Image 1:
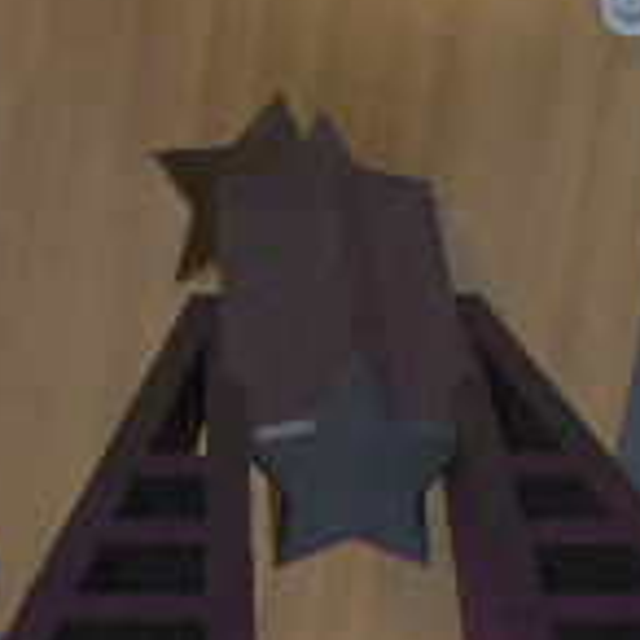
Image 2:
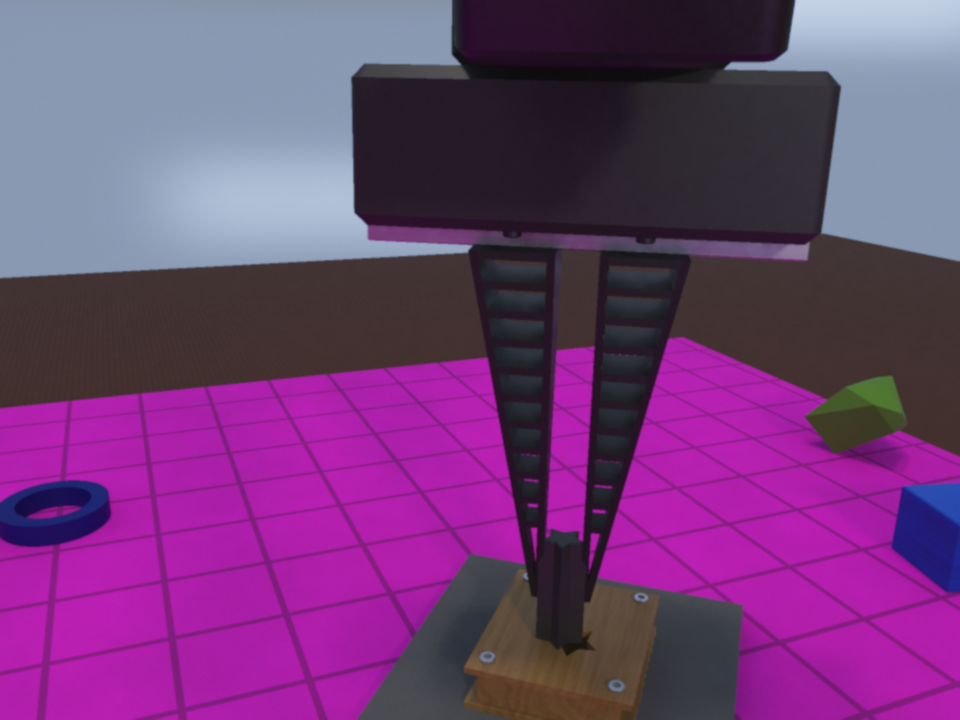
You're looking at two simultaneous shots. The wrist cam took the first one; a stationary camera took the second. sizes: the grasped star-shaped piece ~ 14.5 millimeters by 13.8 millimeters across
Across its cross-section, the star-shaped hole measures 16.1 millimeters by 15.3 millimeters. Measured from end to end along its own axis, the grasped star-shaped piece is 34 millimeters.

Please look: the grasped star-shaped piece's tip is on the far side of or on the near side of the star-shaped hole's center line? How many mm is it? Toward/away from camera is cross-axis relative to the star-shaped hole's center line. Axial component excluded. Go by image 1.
0.6 mm to the far side
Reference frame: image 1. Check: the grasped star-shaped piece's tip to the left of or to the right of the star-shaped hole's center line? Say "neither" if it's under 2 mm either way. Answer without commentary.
right
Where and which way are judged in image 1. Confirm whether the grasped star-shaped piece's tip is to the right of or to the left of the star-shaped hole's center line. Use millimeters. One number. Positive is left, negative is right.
-4.1
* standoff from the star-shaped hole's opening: 0.3 mm
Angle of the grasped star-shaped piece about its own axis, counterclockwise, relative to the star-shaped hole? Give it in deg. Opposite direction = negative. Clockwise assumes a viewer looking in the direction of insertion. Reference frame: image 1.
+9.1
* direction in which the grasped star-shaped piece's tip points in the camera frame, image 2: [-0.01, 0.96, 0.27]
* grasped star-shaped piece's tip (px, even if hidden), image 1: (321, 209)
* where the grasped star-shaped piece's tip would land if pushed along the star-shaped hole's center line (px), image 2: (559, 638)
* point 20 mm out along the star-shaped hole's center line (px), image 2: (575, 584)
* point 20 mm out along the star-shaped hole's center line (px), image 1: (266, 336)
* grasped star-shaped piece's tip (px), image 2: (559, 637)
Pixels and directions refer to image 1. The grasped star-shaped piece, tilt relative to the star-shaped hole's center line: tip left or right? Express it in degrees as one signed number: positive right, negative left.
-0.5
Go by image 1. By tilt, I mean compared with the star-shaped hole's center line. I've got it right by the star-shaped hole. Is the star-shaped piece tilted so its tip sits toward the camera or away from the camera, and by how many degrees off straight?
Tip toward the camera, 1.6°
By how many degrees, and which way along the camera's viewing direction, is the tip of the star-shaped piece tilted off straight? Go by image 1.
1.6° toward the camera
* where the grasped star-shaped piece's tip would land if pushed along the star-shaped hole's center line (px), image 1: (321, 207)
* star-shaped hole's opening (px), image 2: (572, 640)
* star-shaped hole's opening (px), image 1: (260, 204)
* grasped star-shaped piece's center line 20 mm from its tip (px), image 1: (338, 351)
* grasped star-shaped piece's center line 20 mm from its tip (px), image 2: (561, 580)
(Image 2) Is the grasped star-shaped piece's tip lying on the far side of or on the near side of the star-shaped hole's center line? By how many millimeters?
0.4 mm to the far side
